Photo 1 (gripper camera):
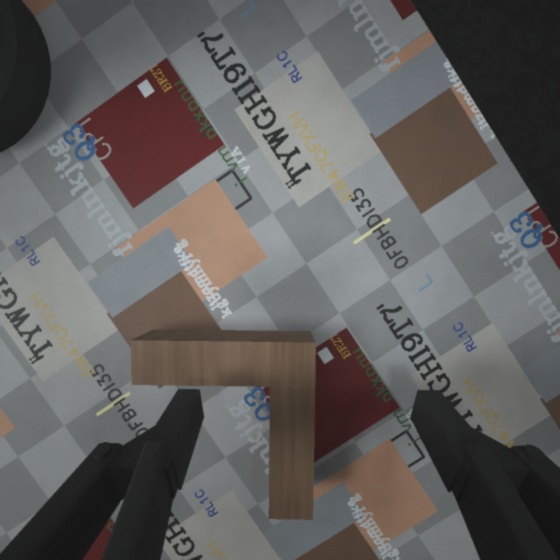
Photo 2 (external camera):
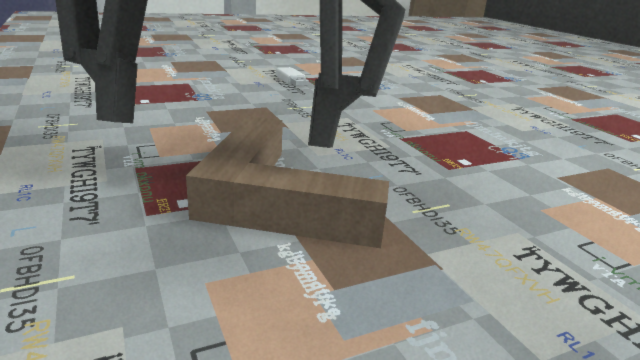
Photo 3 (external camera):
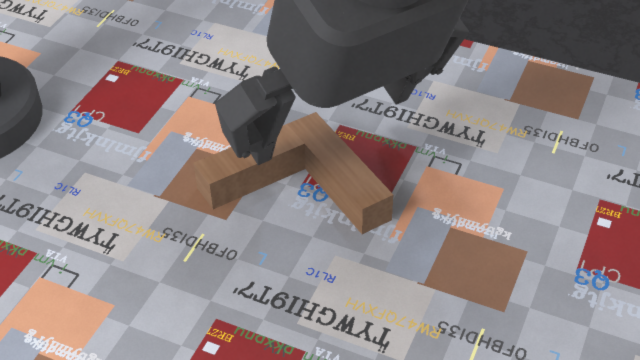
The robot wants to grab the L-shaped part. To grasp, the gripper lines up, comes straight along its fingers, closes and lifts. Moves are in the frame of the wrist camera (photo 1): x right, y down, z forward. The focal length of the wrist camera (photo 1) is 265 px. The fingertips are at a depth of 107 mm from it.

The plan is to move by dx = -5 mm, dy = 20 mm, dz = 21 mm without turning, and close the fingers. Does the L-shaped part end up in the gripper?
Yes.
